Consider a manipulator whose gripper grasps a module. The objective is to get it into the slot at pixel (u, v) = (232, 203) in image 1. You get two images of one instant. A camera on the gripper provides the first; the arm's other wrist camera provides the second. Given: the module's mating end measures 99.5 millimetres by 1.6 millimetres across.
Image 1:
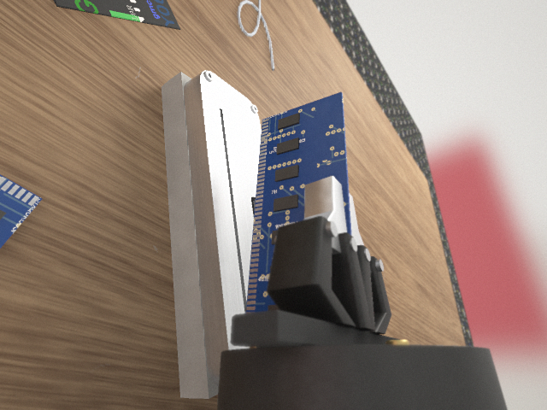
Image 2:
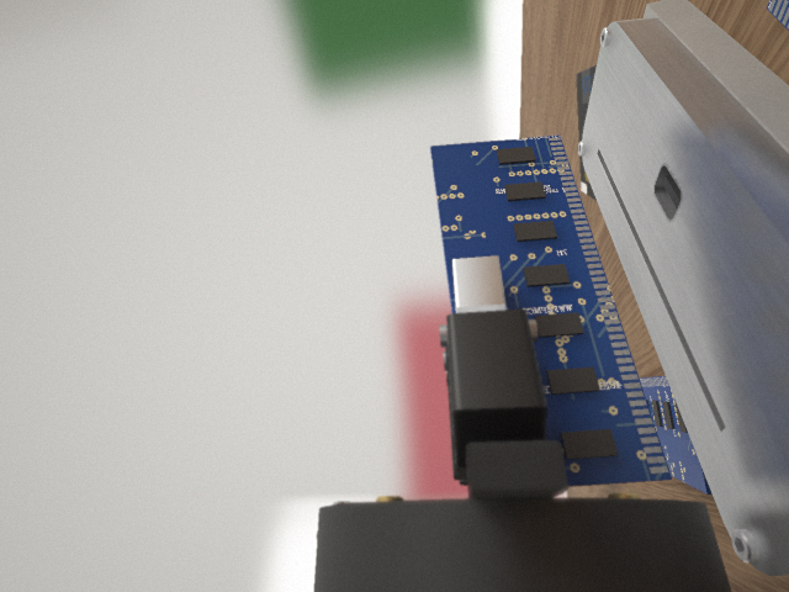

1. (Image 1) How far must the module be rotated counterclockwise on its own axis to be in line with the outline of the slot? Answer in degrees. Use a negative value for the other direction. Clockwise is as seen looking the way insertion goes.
14

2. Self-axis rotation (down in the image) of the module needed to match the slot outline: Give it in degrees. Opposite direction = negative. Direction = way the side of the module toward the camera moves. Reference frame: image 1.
14
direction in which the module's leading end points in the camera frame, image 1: [-0.87, 0.17, 0.46]
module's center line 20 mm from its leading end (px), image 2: (527, 280)
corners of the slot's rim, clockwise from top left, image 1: (219, 111), (222, 113), (248, 313), (245, 314)
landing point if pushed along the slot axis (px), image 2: (651, 272)
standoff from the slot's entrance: 12 mm

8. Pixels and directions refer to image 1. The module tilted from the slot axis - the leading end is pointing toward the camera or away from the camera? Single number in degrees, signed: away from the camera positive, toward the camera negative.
-1

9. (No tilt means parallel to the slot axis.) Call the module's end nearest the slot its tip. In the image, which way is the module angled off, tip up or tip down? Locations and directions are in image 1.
Tip up

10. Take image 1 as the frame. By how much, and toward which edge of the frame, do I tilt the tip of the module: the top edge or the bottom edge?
7° toward the bottom edge
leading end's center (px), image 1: (255, 211)
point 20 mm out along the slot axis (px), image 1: (269, 189)
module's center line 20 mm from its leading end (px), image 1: (297, 203)
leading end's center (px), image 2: (604, 274)
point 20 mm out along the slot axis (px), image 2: (565, 255)
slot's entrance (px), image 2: (643, 251)
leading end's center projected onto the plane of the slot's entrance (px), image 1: (234, 218)

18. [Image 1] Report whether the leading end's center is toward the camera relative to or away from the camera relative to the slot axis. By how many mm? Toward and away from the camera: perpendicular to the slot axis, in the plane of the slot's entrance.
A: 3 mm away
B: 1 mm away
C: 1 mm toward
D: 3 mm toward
D

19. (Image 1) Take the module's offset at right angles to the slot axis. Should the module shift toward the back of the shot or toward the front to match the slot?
Toward the back

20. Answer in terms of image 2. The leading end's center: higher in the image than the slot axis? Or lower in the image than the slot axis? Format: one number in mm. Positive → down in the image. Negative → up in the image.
5

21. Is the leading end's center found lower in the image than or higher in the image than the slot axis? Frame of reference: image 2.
lower
